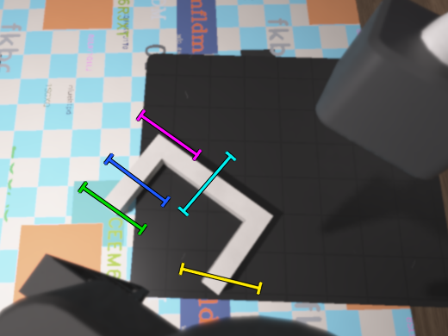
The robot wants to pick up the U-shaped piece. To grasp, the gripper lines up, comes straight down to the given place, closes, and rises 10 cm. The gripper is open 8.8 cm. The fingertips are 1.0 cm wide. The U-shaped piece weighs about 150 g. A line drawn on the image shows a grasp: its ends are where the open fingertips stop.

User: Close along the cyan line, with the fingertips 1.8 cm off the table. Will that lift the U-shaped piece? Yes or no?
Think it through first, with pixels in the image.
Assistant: Open fingertips: (183, 211) and (230, 156)
Way in: clear.
The fingers overlap it by 0.4 cm from their tips.
Width at the pads: 2.2 cm
Once gripped, the pads press on it head-on.
Weight: about 150 g
Center of mass: (194, 200), 2.7 cm horizontally from the middle of where it's gripped
The pads can hold that.
Answer: Yes
